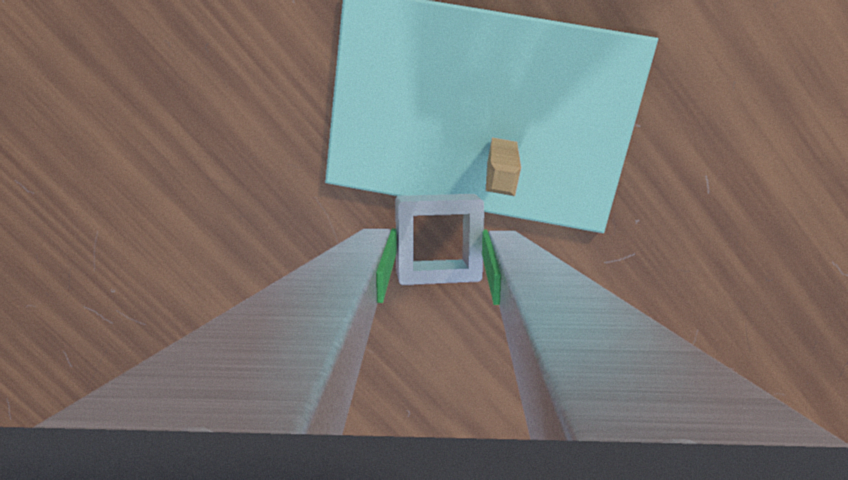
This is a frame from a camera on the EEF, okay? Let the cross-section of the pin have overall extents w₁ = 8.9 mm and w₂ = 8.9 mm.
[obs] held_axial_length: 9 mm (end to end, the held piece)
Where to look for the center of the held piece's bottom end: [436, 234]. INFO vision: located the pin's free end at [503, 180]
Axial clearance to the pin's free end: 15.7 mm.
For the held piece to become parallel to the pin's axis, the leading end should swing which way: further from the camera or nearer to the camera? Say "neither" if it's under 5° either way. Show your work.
Leading end at [436, 234]
10 mm back along its center line: [442, 244]
If it were straight, that would be at [432, 247]
The difference has a component of 4.3 px nearer to the camera
At about 3.59 px/mm, that's 4.3 / 3.59 = 1.2 mm
Its tail end leans asin(1.2 / 10) = 7° that way, so its leading end points further from the camera
So: nearer
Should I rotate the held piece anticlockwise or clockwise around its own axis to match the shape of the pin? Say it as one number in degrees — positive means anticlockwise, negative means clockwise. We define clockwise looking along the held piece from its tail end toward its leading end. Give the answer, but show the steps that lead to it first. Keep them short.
Across its leading end, its midline runs from [395, 235] to [475, 233]
Matched to the pin, that would run from [396, 229] to [475, 238]
So it's rolled about 9° anticlockwise
So: -9
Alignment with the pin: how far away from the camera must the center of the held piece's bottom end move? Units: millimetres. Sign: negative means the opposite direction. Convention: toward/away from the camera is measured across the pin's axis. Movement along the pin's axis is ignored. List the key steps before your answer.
Leading end at [436, 234], pin at [503, 180]
Gap along the axis ≈ 15.7 mm
Pushed straight on, it lands at [441, 216]
Its miss has a component of 43.6 px further from the camera
Scale that way ≈ 3.26 px/mm
Offset = 43.6 / 3.26 = 13.4 mm
So: -13.4
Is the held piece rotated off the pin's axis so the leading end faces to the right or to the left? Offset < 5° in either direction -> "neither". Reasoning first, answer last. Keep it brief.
Leading end at [436, 234]
10 mm back along its center line: [442, 244]
If it were straight, that would be at [432, 247]
The difference has a component of 9.2 px to the right
At about 3.85 px/mm, that's 9.2 / 3.85 = 2.4 mm
Its tail end leans asin(2.4 / 10) = 14° that way, so its leading end points to the left
So: left
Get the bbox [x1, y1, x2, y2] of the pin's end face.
[491, 169, 515, 192]
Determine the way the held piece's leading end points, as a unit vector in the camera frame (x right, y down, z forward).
[-0.14, -0.26, 0.96]
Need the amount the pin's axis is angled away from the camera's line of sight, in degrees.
15°
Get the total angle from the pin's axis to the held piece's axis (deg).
16°
